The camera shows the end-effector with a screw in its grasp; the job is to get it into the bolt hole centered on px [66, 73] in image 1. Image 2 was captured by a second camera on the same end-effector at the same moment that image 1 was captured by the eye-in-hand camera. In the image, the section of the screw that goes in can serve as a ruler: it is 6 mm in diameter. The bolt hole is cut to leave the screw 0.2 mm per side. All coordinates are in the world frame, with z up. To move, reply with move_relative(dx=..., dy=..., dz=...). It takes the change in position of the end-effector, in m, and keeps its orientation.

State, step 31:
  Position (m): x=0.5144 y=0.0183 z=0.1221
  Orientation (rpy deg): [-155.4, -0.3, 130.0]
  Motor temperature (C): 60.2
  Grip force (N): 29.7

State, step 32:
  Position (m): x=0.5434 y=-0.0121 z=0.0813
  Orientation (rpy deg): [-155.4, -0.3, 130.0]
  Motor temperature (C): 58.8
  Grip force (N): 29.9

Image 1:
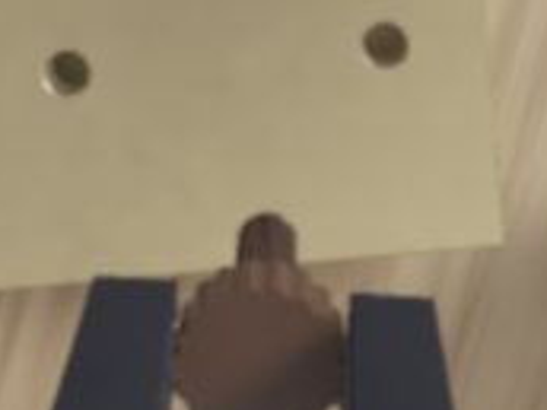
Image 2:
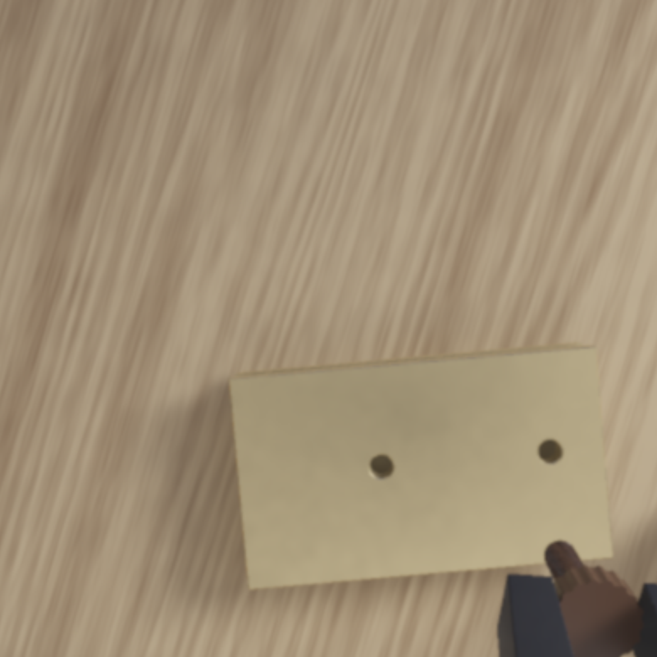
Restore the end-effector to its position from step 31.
move_relative(dx=-0.0290, dy=0.0304, dz=0.0408)
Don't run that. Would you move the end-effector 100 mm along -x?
move_relative(dx=-0.1000, dy=0.0000, dz=0.0000)
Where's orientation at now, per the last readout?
[-155.4, -0.3, 130.0]
